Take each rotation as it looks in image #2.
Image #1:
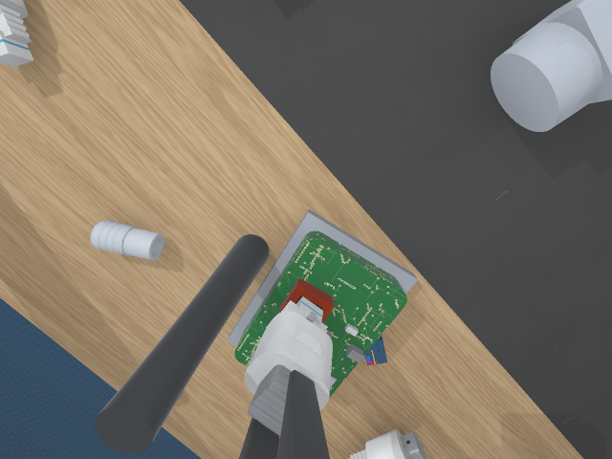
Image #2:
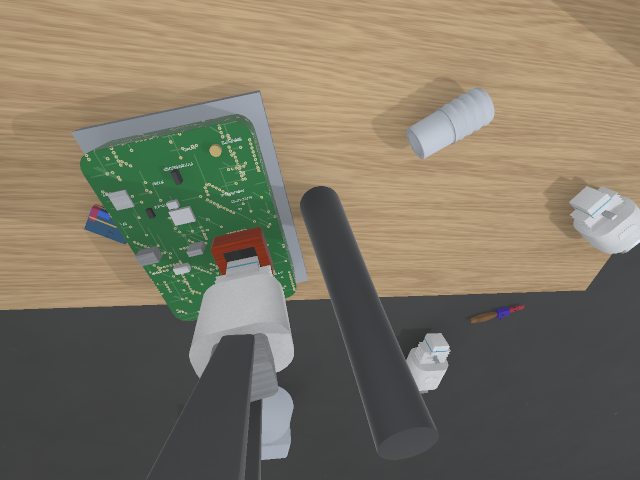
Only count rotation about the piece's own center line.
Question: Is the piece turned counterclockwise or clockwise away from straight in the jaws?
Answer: counterclockwise
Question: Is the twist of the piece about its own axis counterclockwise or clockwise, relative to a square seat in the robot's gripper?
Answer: counterclockwise
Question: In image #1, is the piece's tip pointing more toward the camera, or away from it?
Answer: away
